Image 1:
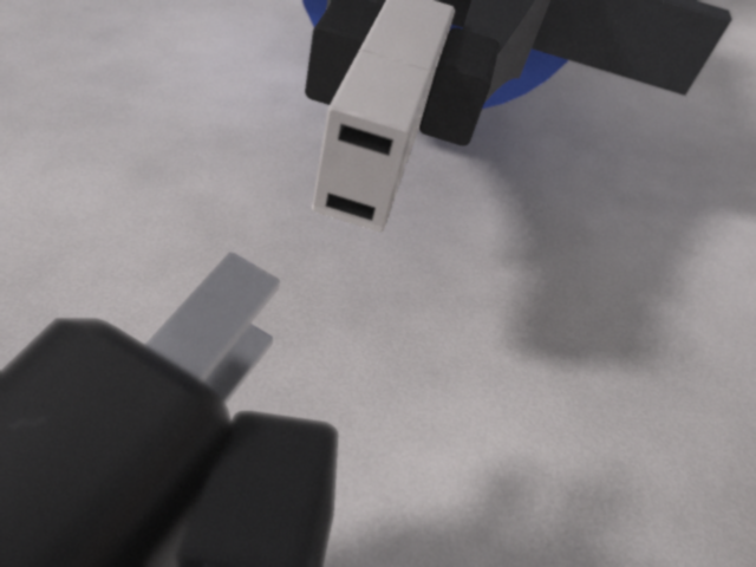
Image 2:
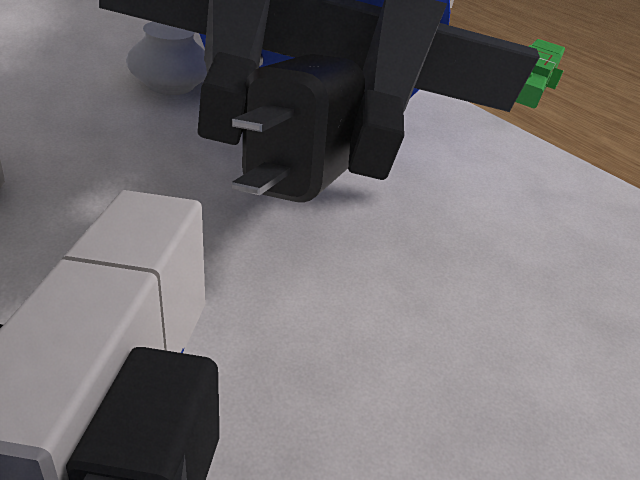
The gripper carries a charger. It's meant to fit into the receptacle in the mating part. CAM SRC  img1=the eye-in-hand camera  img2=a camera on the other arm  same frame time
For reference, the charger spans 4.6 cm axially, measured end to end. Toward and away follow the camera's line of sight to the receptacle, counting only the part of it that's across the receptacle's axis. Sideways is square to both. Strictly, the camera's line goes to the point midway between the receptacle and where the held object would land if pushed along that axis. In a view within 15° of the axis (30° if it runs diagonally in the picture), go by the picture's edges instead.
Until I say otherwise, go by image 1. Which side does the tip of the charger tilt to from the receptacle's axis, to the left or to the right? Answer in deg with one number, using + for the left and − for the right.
-12.4

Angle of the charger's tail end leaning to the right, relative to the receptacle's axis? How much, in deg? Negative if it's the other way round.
-12.4

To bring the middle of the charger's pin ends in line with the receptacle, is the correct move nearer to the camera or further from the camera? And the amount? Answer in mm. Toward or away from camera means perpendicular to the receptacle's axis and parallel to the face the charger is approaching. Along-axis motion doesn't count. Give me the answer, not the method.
1.1 mm further

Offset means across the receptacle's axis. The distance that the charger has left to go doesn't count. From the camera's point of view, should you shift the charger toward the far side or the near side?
The far side

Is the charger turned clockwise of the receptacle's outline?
Yes.

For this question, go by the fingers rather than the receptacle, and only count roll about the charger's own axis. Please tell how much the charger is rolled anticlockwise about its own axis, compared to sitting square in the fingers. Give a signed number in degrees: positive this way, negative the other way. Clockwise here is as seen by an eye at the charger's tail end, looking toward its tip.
-9.9

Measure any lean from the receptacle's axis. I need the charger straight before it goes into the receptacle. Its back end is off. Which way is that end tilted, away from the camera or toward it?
Away from the camera.

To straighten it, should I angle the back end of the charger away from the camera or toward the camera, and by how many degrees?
Toward the camera, 10.4 degrees
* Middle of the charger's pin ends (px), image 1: (254, 299)
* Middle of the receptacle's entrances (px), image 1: (357, 174)
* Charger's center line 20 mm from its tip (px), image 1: (136, 441)
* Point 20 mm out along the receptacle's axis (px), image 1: (318, 267)
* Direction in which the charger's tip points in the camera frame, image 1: [0.48, -0.68, 0.56]
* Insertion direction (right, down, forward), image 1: [0.23, -0.69, 0.68]
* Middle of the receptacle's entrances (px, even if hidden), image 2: (165, 250)
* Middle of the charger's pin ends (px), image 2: (245, 158)
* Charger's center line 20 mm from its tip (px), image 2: (287, 134)
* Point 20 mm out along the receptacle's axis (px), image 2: (205, 188)
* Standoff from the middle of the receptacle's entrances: 29.7 mm
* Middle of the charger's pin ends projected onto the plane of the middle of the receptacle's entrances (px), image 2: (197, 244)
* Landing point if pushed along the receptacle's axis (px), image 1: (326, 153)
